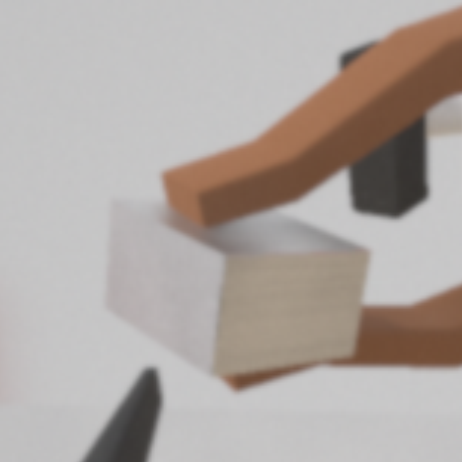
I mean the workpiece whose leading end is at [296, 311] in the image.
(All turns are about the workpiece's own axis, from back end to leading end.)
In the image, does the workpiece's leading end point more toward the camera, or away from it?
toward
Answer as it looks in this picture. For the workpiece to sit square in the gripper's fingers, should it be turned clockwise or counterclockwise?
counterclockwise
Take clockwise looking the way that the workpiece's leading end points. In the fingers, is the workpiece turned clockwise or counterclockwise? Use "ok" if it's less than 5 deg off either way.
counterclockwise
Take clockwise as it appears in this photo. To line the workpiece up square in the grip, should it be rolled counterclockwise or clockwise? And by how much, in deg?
counterclockwise, 18 deg
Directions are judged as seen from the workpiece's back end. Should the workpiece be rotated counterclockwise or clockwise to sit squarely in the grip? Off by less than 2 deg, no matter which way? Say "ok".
clockwise
